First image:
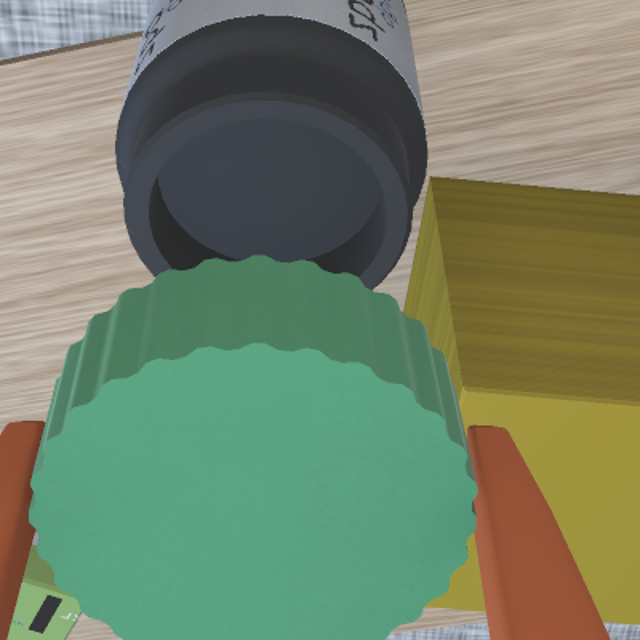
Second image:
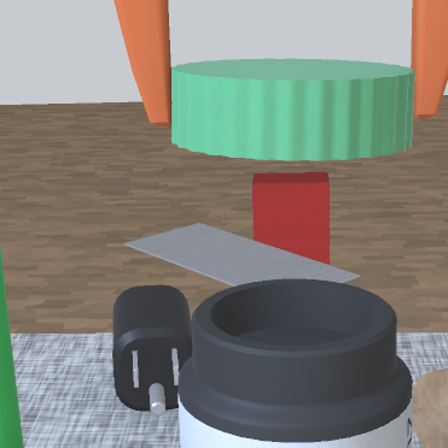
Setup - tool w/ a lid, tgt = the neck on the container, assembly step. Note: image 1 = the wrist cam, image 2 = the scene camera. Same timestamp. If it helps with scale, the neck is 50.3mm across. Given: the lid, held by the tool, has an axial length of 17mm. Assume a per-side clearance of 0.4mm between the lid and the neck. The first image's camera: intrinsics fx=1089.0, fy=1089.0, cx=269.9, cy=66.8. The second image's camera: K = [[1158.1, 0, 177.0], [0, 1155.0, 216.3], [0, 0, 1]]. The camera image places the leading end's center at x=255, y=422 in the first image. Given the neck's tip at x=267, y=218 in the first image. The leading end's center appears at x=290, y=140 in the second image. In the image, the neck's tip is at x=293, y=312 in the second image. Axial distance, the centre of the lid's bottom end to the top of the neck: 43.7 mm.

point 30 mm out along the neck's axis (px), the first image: x=260, y=344
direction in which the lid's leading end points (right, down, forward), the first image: [0.00, -0.43, 0.90]
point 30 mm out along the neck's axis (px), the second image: x=291, y=195
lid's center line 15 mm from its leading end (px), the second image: x=292, y=77
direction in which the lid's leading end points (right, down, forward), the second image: [0.00, 0.98, 0.22]
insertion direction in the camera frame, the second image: [0.04, 0.96, 0.29]
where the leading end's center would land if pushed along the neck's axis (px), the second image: x=292, y=314
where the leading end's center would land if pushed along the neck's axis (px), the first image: x=266, y=224

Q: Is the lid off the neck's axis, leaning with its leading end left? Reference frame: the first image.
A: yes

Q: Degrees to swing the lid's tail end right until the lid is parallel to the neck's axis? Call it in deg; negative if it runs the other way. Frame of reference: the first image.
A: -2

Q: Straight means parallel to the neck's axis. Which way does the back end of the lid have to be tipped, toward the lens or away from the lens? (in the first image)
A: Away from the lens

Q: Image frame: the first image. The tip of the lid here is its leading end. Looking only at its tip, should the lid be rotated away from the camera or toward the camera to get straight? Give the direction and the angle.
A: Toward the camera, 5°

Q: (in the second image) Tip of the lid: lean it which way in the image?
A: Right

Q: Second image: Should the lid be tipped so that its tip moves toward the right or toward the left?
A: Its tip should move toward the right.
